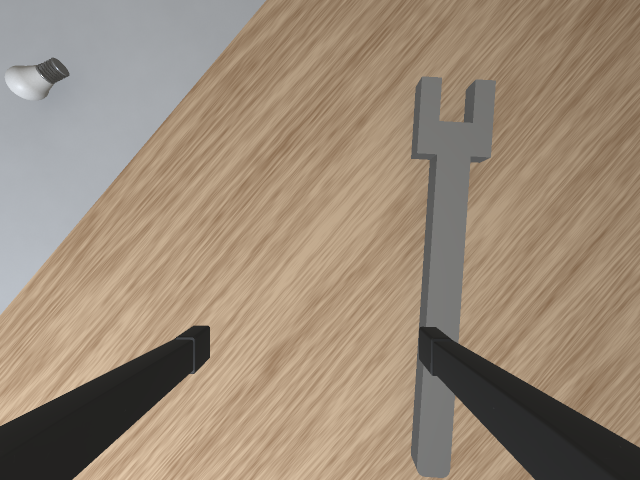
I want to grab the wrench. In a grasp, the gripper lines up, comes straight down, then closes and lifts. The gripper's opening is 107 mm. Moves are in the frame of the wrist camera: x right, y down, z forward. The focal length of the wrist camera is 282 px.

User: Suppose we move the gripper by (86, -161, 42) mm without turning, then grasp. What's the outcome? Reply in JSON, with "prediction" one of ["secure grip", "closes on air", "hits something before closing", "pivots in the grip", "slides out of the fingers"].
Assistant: {"prediction": "pivots in the grip"}

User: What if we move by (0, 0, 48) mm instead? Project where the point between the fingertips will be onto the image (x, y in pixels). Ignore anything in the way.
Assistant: (315, 317)
